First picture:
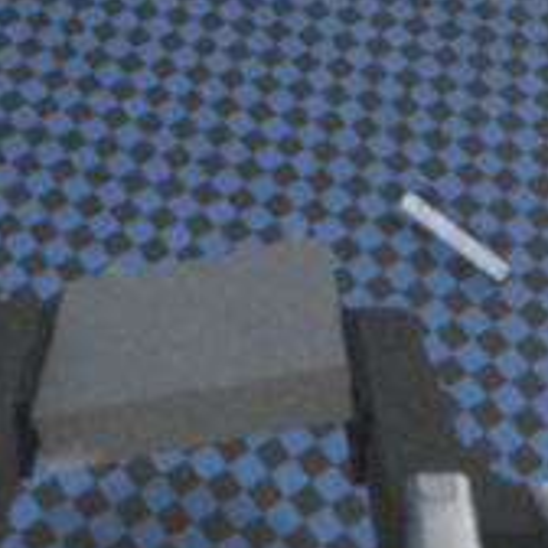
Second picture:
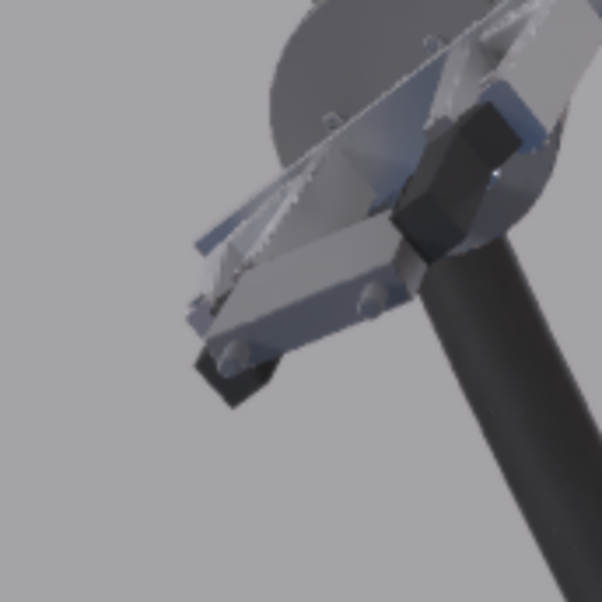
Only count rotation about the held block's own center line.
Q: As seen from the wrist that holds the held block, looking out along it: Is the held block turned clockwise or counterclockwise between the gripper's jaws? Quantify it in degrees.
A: counterclockwise, 13°
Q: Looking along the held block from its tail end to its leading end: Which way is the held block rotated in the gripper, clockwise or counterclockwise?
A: counterclockwise
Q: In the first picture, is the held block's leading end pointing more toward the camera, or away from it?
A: away
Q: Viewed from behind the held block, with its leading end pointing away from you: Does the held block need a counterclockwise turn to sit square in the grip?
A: no
